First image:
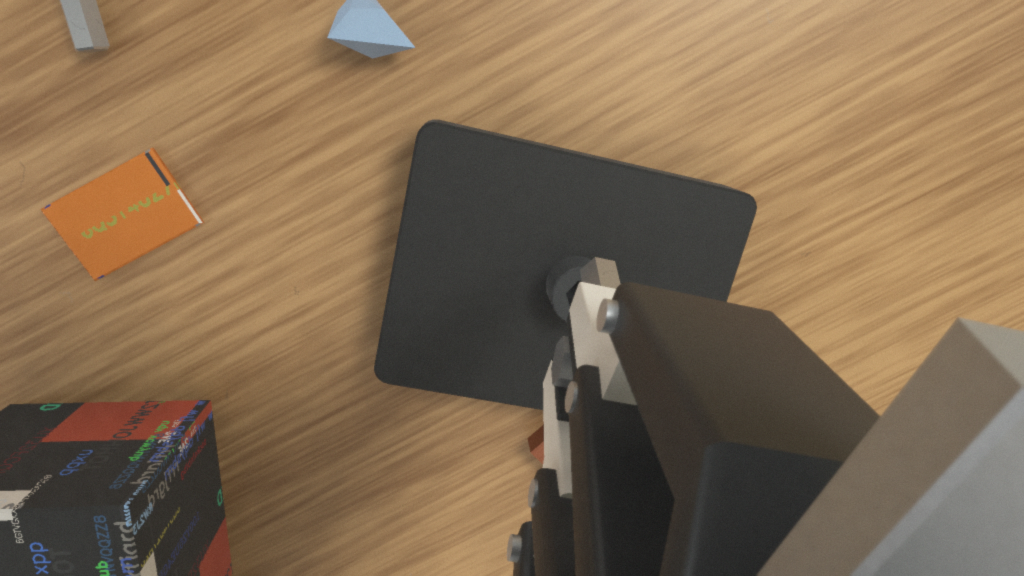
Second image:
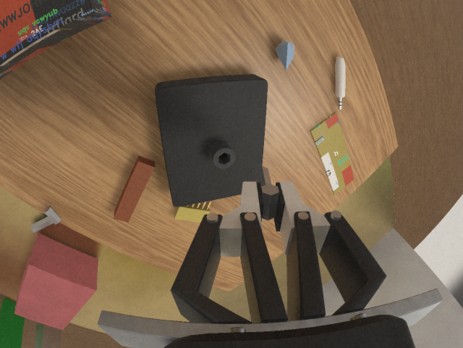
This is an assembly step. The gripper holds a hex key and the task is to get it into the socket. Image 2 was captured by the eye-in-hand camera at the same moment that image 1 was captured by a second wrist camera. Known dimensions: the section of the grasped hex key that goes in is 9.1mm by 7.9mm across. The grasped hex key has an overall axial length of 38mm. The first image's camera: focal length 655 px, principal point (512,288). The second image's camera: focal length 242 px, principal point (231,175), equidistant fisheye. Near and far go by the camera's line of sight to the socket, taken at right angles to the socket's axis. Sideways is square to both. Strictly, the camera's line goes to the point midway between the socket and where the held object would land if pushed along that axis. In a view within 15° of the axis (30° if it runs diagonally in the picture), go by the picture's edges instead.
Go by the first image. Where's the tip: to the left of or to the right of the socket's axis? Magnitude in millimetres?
2 mm left
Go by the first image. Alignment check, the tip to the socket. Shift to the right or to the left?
right
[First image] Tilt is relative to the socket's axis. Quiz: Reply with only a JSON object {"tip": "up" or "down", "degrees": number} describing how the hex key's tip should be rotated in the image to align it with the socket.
{"tip": "down", "degrees": 17.4}
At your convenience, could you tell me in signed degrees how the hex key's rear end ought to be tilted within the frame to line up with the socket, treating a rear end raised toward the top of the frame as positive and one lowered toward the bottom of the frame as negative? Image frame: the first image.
+17.4°
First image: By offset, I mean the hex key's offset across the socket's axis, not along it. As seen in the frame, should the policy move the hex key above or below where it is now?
Below
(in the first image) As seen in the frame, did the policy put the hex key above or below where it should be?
Above
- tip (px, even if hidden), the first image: (599,272)
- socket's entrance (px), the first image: (582,296)
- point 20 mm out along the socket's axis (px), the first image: (597,321)
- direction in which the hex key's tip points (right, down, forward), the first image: [0.00, -0.56, 0.83]
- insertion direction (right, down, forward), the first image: [-0.08, -0.29, 0.95]
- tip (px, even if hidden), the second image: (261,171)
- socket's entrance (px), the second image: (224,158)
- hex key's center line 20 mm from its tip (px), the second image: (265,191)
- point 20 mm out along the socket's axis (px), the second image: (233,174)
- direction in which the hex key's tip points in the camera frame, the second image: [0.00, -0.56, 0.83]
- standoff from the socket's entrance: 30 mm
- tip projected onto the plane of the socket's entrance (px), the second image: (243,148)
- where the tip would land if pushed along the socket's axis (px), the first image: (575,242)
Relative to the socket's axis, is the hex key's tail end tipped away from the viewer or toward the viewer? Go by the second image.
toward
